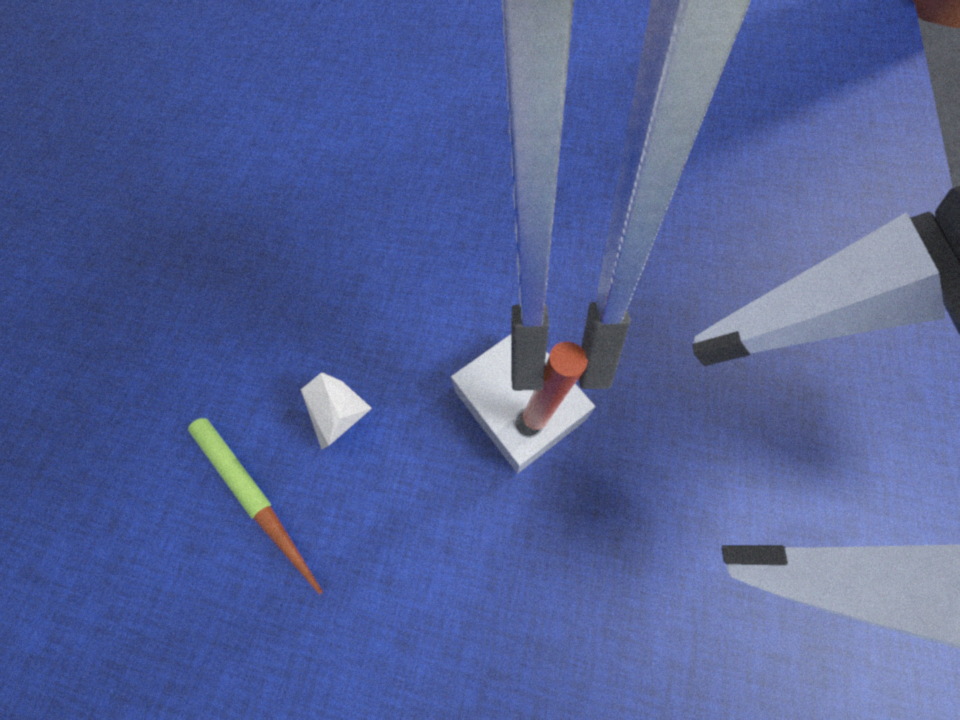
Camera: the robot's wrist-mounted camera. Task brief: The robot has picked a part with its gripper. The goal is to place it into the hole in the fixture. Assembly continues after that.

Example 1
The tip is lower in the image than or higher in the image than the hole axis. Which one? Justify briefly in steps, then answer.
Tip at [535, 416], hole at [528, 422]
Gap along the axis ≈ 5.1 mm
Pushed straight in, it lands at [535, 420]
Its miss has a component of 2.7 px toward the top of the picture
Scale that way ≈ 2.35 px/mm
Offset = 2.7 / 2.35 = 1.1 mm
Answer: higher
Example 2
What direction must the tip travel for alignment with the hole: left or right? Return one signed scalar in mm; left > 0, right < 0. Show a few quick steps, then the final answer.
Tip at [535, 416], hole at [528, 422]
Gap along the axis ≈ 5.1 mm
Pushed straight in, it lands at [535, 420]
Its miss has a component of 6.9 px right
Scale that way ≈ 2.41 px/mm
Offset = 6.9 / 2.41 = 2.9 mm
Answer: +2.9
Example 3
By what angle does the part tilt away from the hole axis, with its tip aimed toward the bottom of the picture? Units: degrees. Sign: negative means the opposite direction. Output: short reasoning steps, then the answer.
Tip at [535, 416]
50 mm back along its center line: [560, 373]
If it were straight, that would be at [547, 374]
The difference has a component of 0.9 px toward the top of the picture
At about 3.1 px/mm, that's 0.9 / 3.1 = 0.3 mm
Its top leans asin(0.3 / 50) = 0° that way
Answer: 0
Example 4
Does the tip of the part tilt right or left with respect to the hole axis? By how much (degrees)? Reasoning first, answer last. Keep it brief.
Tip at [535, 416]
50 mm back along its center line: [560, 373]
If it were straight, that would be at [547, 374]
The difference has a component of 12.7 px right
At about 3.32 px/mm, that's 12.7 / 3.32 = 3.8 mm
Its top leans asin(3.8 / 50) = 4° that way, so its tip points left
Answer: left, 4 degrees
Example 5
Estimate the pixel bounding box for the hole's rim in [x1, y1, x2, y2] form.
[515, 410, 541, 435]
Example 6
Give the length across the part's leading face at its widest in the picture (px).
26 px
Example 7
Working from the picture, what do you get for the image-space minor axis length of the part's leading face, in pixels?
25 px
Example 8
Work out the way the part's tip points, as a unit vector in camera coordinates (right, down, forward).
[-0.02, 0.39, 0.92]
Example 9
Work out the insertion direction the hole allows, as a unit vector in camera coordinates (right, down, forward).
[0.05, 0.39, 0.92]
